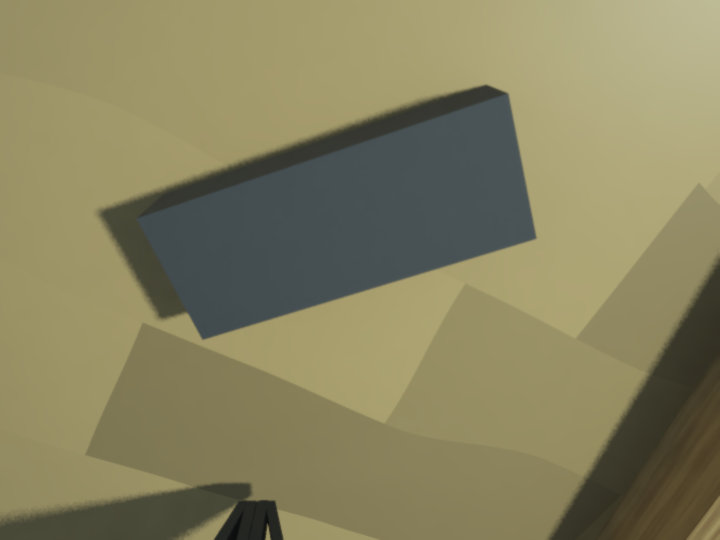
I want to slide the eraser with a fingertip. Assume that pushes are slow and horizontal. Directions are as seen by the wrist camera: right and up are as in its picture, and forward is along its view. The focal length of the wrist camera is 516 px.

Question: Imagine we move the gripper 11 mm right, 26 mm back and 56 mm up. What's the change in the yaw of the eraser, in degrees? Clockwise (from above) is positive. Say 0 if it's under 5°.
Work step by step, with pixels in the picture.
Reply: The push goes from (257, 507) to (293, 255).
In the picture, it goes mostly up.
The center of mass is at (340, 215).
The push's line passes left of the center of mass.
Pushing up, left of the center of mass, turns it clockwise.
Answer: 18
